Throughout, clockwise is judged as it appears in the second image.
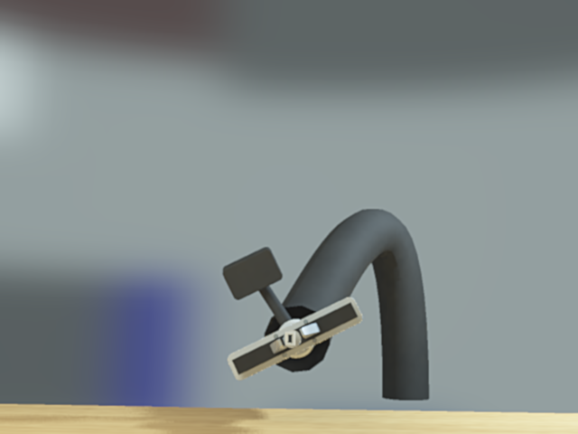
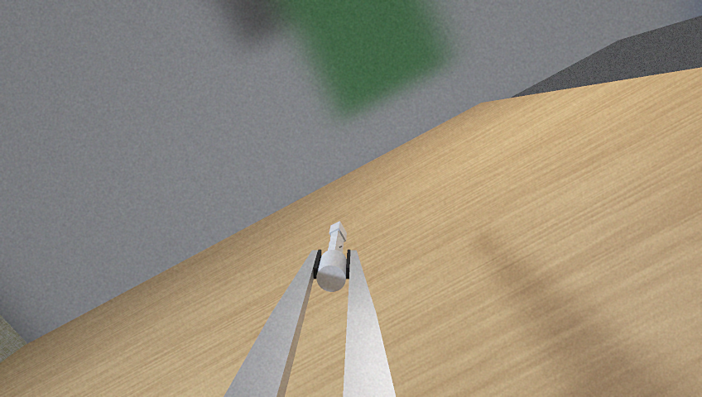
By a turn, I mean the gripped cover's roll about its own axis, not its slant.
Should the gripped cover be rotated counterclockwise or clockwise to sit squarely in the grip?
Clockwise
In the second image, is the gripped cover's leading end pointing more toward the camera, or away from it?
Away
